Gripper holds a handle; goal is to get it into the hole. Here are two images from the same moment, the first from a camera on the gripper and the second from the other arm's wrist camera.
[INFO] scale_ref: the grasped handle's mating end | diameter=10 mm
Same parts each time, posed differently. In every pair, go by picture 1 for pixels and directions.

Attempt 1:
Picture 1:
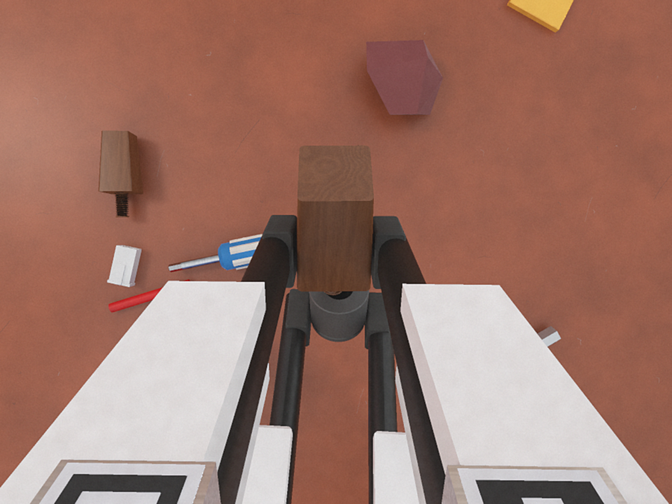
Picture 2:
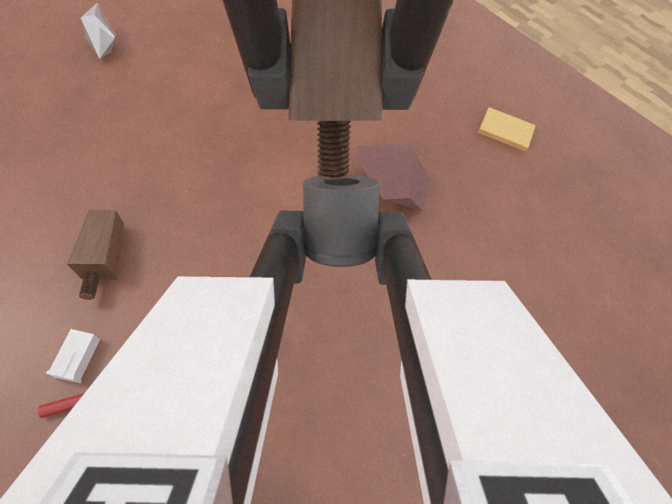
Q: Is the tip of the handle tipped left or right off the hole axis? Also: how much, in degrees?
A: 0 deg
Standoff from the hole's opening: 1.9 mm

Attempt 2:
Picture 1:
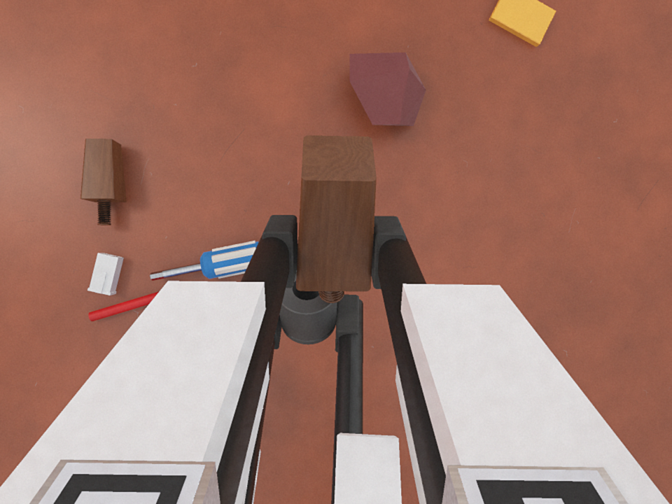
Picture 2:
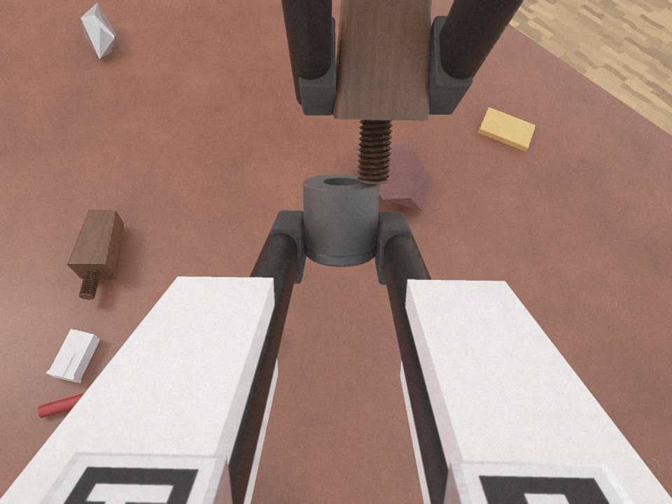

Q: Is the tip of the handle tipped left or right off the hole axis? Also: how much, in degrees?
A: Left, 1 deg
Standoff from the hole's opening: 0.7 mm

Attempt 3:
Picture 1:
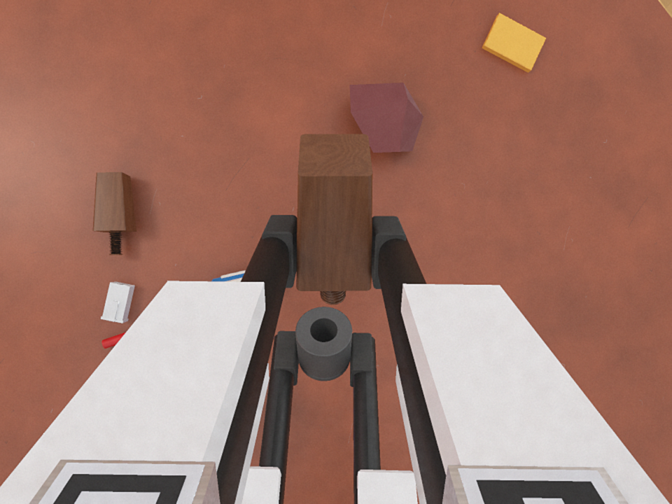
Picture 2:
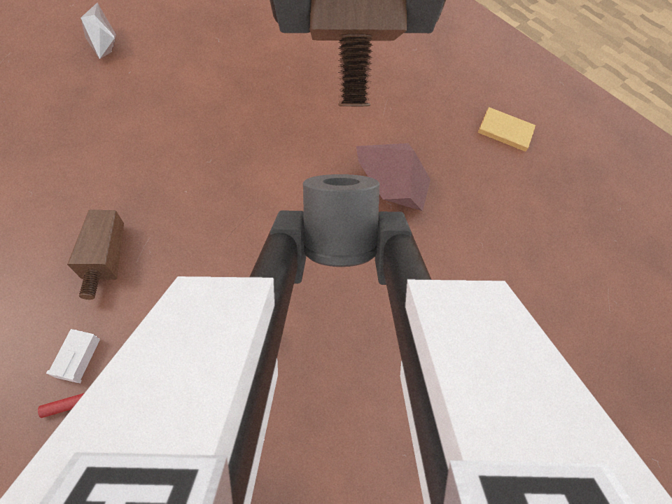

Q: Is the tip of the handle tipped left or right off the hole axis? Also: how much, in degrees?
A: 0 deg
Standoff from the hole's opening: 22.0 mm
